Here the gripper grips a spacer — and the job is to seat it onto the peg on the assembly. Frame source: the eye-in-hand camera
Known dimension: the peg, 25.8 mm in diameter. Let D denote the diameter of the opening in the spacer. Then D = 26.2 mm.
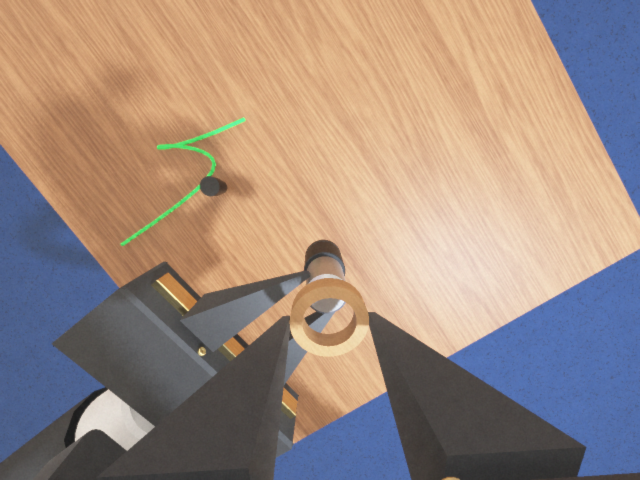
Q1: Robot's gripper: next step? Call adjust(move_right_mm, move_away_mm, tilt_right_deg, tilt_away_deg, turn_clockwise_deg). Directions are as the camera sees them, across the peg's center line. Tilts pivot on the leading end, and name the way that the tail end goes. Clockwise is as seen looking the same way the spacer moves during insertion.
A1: adjust(0.0, 0.0, 0, 0, 0)
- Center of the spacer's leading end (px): (328, 311)
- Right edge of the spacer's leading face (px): (365, 308)
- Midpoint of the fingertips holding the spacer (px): (329, 317)
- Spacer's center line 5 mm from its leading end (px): (329, 317)
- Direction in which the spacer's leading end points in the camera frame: [-0.04, -0.25, 0.97]
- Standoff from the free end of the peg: 17.3 mm
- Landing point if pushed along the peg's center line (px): (326, 295)
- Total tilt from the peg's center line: 0.0 deg
